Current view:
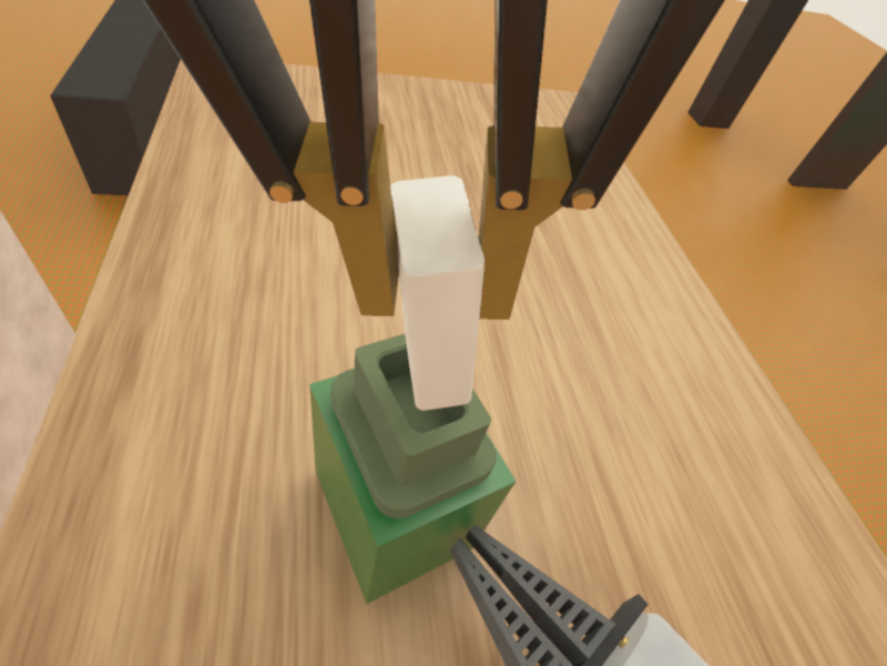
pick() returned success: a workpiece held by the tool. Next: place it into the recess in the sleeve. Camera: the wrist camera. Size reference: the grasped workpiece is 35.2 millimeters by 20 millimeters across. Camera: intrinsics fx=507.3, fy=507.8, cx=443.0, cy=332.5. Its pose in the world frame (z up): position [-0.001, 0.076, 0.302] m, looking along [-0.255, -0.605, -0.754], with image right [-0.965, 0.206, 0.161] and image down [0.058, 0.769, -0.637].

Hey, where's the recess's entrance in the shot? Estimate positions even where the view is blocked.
(421, 384)
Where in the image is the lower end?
(437, 365)
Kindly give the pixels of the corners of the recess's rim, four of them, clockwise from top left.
(374, 356), (426, 340), (470, 413), (416, 435)
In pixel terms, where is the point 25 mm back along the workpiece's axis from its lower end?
(436, 324)
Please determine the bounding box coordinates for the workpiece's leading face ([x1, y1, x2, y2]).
[404, 323, 472, 411]
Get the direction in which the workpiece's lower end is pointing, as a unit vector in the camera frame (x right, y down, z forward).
[0.00, 0.58, 0.82]
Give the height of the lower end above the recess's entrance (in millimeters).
19.7
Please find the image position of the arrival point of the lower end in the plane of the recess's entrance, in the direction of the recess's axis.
(429, 394)
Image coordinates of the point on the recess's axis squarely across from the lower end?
(428, 354)
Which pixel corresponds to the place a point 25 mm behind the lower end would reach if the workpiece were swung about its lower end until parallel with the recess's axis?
(448, 320)
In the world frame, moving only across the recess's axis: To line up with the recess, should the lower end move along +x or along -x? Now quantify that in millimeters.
2.4 mm +x
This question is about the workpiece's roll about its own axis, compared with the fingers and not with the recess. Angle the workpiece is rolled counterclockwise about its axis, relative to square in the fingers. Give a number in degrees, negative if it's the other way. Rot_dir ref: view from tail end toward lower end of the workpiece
+11
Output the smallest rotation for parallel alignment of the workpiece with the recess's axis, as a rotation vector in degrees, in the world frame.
[3, -10, 0]
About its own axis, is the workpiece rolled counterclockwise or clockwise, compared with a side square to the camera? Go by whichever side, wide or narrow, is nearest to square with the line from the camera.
counterclockwise
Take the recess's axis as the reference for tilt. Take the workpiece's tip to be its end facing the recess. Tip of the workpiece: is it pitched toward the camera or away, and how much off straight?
Away, 6°
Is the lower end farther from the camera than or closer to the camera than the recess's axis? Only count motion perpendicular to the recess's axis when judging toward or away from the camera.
closer
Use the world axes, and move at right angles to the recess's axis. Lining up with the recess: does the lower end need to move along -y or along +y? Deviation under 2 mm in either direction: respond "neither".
-y
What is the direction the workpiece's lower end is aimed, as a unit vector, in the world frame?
[-0.17, -0.05, -0.98]
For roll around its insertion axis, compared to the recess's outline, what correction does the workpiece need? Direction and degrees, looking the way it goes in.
Counterclockwise 18°
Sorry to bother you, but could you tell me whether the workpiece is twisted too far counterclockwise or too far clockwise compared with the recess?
Clockwise
